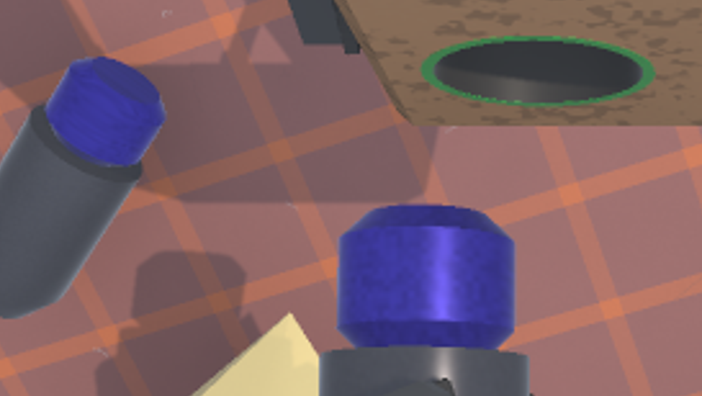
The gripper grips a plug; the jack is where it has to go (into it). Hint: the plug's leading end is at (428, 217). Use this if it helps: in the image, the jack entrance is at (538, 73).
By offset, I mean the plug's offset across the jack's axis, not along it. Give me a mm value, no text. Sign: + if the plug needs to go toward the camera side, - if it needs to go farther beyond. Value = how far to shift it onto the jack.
19.9
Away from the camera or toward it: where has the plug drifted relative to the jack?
Away from it
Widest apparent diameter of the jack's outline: 210 px
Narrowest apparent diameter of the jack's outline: 63 px
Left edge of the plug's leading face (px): (366, 215)
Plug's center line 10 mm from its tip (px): (426, 316)
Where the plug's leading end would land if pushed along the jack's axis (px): (429, 130)
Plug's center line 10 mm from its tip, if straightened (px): (426, 317)
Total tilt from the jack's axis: 1°
